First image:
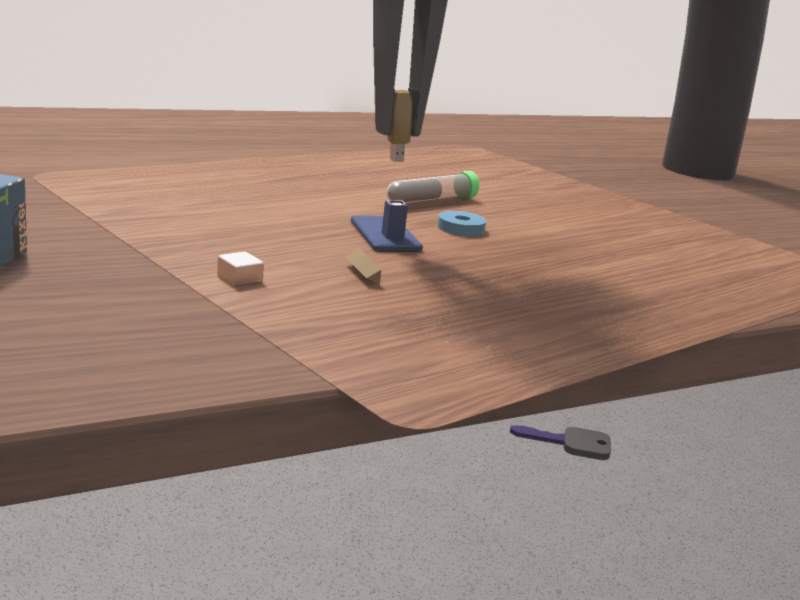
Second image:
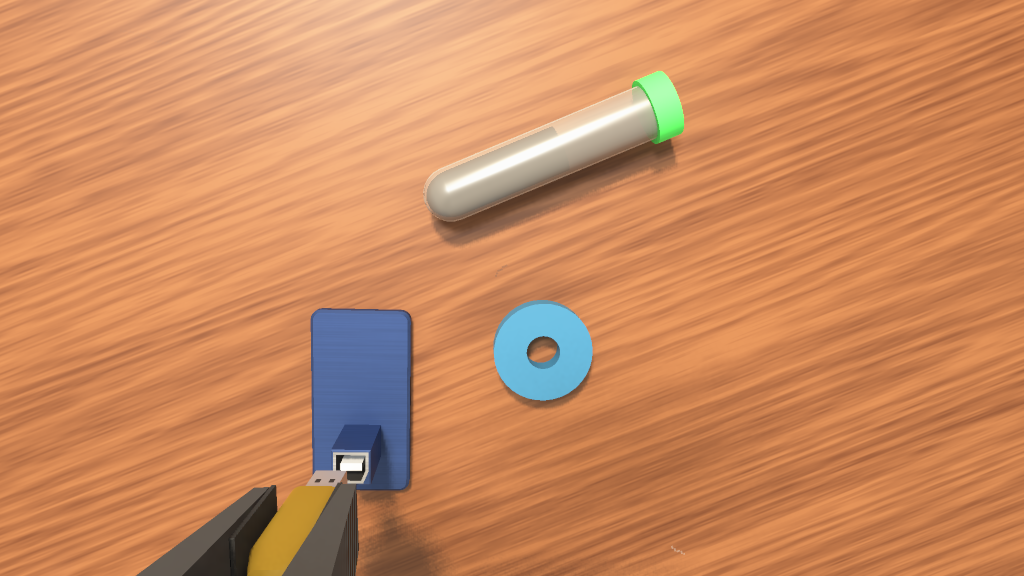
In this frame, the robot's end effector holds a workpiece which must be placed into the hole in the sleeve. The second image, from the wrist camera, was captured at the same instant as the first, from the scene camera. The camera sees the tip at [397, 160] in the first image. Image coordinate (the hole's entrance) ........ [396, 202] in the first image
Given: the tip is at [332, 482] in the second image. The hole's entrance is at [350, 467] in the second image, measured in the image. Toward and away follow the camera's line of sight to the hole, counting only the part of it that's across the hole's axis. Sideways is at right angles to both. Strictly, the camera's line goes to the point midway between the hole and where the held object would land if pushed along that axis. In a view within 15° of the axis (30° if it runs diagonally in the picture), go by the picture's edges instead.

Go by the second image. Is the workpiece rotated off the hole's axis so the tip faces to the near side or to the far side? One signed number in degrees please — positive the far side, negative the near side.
-5
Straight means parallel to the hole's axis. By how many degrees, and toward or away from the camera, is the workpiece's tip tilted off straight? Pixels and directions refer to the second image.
5 degrees, toward the camera.
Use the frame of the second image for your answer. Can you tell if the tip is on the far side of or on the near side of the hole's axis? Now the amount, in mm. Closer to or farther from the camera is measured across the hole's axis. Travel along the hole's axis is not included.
6.2 mm to the near side
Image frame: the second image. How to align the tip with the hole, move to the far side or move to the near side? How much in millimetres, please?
6.2 mm to the far side
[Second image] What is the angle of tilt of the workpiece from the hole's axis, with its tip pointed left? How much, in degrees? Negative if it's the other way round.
-3
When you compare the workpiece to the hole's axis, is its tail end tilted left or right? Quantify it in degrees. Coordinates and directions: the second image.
3° left
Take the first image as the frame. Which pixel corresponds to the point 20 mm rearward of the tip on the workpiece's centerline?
[399, 128]
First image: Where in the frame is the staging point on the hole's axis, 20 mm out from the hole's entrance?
[400, 171]
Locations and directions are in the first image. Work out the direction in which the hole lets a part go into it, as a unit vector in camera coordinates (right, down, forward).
[-0.11, 0.93, 0.36]
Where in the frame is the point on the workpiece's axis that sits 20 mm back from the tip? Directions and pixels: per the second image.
[307, 525]
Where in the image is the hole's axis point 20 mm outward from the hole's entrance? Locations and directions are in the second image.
[337, 498]
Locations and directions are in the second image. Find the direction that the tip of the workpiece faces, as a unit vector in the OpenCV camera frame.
[0.03, -0.20, 0.98]
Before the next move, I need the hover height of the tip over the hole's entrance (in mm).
24.9
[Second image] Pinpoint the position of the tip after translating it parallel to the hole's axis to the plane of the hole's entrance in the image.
[350, 446]
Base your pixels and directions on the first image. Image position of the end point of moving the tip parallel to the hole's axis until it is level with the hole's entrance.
[393, 199]
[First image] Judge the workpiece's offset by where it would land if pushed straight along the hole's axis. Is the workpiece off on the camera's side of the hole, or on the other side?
the other side
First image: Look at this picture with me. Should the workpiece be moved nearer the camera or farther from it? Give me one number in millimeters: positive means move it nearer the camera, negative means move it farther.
+6.4 mm
